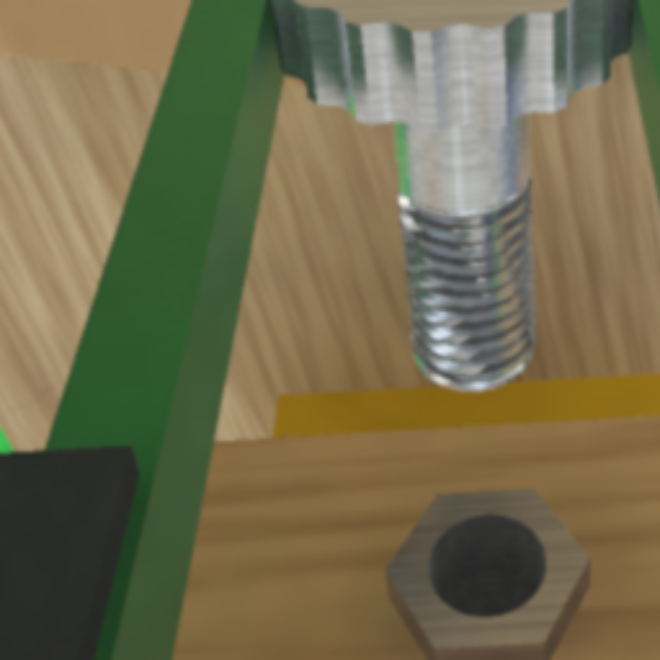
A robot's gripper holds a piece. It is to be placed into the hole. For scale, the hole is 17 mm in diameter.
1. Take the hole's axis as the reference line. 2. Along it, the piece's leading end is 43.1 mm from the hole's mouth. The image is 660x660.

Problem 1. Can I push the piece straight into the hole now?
Yes. It's lined up and straight, so guide it straight in.
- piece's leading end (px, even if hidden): (473, 347)
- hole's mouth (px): (487, 564)
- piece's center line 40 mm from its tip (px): (458, 86)
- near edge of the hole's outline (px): (491, 617)
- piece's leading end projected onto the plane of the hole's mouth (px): (488, 564)
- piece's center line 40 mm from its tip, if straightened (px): (455, 86)
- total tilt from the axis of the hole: 0°
